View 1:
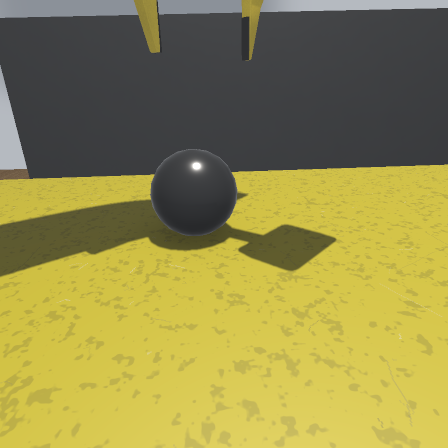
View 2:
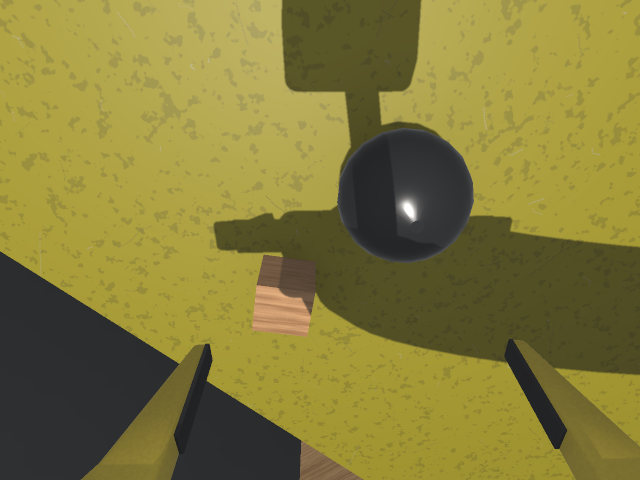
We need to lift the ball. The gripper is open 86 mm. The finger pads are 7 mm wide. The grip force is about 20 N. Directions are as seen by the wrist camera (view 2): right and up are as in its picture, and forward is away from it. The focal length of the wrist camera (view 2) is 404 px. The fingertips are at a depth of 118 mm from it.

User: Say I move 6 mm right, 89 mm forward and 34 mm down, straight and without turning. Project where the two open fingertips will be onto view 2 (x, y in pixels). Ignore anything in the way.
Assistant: (268, 370) and (437, 368)

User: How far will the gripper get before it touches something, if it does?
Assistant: All the way

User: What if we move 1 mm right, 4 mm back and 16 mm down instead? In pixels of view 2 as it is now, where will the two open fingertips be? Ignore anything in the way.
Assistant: (209, 411) and (514, 407)

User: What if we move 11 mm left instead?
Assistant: (174, 351) and (468, 347)

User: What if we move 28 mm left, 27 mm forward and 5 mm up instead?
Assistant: (154, 317) and (393, 313)

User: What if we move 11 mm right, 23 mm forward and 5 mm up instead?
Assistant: (259, 318) and (506, 314)
